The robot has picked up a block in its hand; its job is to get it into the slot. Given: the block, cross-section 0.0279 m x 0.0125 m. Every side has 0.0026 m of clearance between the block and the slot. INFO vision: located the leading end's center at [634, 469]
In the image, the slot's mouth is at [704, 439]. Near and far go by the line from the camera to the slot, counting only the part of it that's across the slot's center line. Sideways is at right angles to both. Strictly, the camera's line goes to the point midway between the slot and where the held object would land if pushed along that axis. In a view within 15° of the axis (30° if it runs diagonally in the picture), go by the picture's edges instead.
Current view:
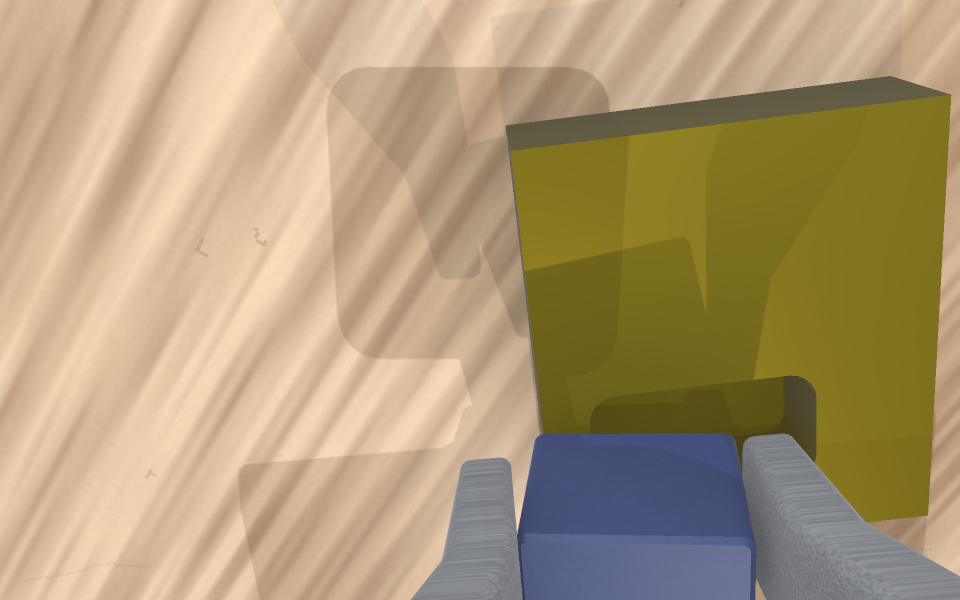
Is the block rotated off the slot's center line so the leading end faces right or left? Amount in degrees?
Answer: 9 degrees right
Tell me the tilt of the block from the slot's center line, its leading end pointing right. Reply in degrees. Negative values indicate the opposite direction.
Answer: +9
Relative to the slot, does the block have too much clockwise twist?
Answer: Yes.
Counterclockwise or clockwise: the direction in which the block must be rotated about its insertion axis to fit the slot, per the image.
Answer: counterclockwise
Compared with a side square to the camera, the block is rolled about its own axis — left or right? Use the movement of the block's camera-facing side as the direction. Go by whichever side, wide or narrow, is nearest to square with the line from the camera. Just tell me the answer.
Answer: left
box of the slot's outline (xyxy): [587, 372, 816, 502]
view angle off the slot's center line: 32 degrees
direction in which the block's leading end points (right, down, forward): [0.15, -0.37, 0.92]
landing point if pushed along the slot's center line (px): [627, 449]
